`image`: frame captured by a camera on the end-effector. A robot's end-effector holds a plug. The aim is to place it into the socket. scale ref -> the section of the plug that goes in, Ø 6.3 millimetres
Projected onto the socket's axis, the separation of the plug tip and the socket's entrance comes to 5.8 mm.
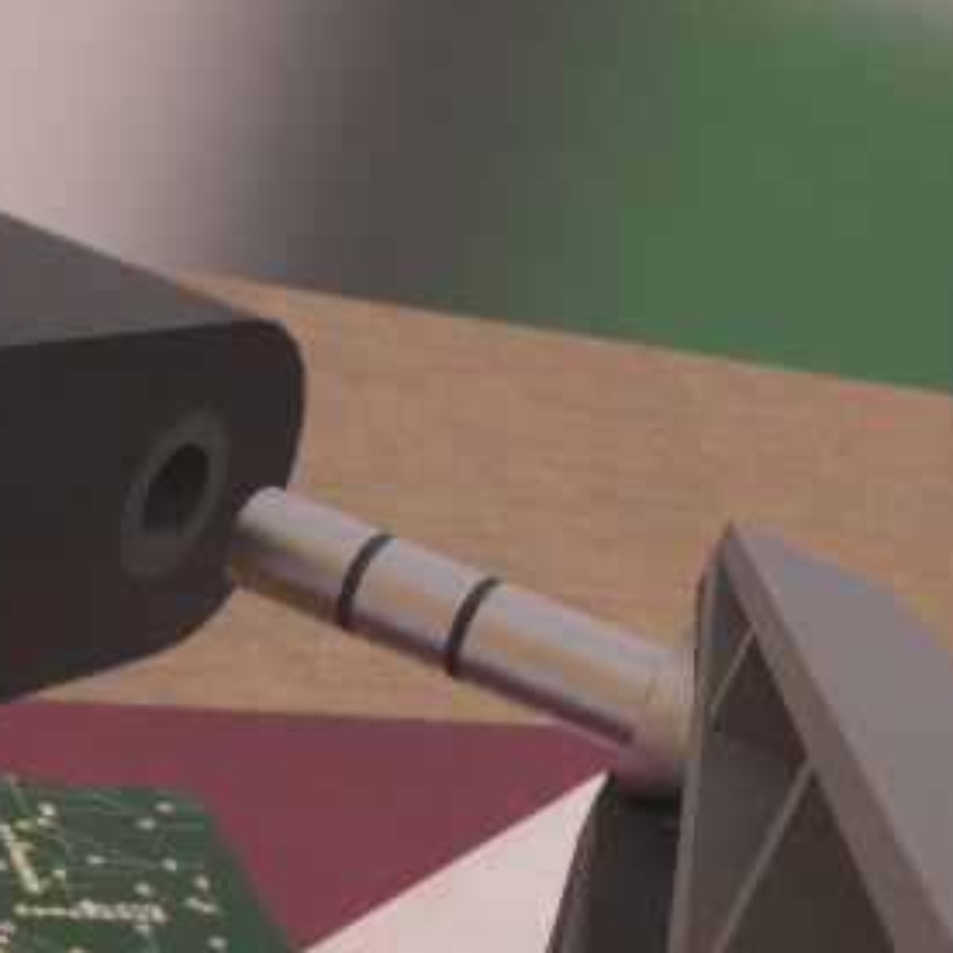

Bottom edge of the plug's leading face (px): (227, 564)
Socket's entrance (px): (174, 495)
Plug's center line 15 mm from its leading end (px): (451, 618)
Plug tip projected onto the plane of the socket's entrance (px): (165, 496)
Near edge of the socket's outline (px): (150, 484)
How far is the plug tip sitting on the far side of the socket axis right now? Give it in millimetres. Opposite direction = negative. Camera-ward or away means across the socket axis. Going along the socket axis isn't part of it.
-1.0
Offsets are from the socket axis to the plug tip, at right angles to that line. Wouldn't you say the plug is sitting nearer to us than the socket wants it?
Yes
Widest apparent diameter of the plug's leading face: 74 px
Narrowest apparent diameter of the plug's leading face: 33 px
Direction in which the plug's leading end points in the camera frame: [-0.89, -0.30, 0.34]
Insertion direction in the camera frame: [-0.89, -0.31, 0.34]
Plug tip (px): (242, 530)
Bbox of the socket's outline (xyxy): [140, 443, 207, 546]
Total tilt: 0.6°
